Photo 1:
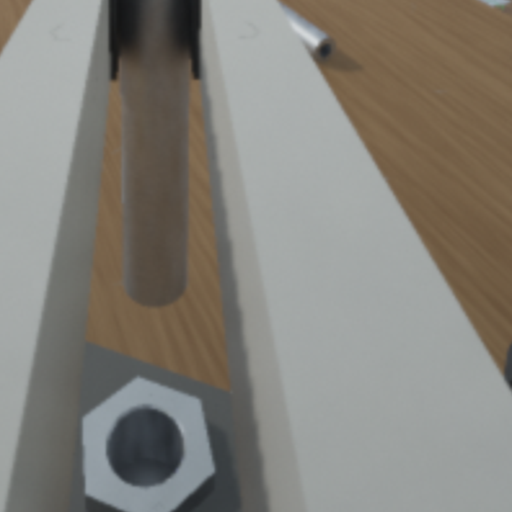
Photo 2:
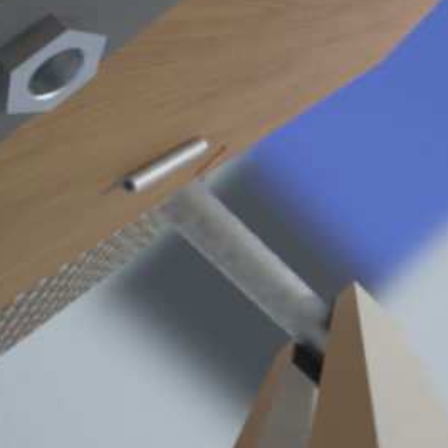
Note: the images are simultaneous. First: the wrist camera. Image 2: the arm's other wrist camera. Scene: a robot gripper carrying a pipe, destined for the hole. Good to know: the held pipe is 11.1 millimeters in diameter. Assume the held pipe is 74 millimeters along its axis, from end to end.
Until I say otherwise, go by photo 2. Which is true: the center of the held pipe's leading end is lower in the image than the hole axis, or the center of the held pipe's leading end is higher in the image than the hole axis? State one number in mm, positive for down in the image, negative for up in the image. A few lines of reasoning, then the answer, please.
Leading end at [177, 196], hole at [58, 73]
Gap along the axis ≈ 34.3 mm
Pushed straight in, it lands at [55, 80]
Its miss has a component of 6.7 px down in the image
Scale that way ≈ 4.87 px/mm
Offset = 6.7 / 4.87 = 1.4 mm
Answer: +1.4
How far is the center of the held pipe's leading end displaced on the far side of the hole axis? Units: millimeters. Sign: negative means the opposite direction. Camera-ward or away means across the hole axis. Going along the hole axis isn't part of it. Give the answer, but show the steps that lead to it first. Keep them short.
Photo 2: leading end at [177, 196], hole at [58, 73]
Photo 1: leading end at [155, 279], hole at [146, 443]
Let g be the gap along the axis, d the offset away from photo 2's camera, and s the offset downward in photo 2
s ≈ 1.4 mm
In photo 2 it looks 31.7 mm out along the axis: 0.91 g + 0.41 d = 31.7
In photo 1 it looks 21.5 mm out along the axis: 0.61 g + 0.75 d - 0.26 s = 21.5
Solving: g = 34.3 mm, d = 1.3 mm
Answer: +1.3
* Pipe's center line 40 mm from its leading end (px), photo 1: [155, 69]
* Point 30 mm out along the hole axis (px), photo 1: [145, 304]
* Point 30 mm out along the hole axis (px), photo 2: [167, 177]
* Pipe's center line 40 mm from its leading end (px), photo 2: [304, 316]
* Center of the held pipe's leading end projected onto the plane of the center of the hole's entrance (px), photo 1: [155, 439]
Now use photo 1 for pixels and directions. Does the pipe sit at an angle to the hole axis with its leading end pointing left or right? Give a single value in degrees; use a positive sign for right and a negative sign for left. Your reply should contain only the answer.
0
